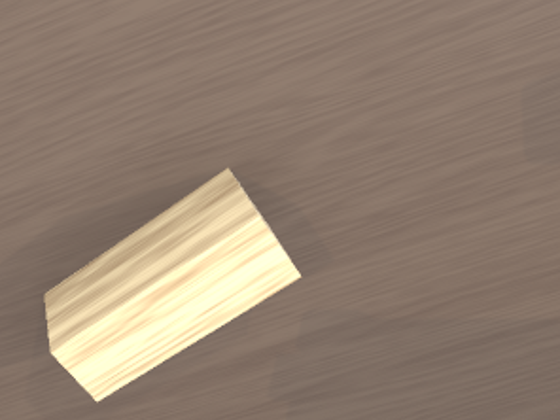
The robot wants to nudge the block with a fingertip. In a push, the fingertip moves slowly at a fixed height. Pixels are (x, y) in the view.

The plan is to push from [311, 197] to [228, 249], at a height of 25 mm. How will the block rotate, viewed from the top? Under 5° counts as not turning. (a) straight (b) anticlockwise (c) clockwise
a

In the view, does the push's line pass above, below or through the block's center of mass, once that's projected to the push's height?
Through it

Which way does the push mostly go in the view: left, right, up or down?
left
